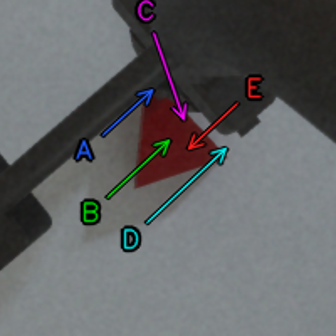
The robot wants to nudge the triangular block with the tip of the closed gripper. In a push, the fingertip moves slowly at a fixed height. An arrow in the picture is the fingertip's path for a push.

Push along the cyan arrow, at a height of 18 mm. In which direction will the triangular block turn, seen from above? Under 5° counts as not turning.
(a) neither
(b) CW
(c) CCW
c
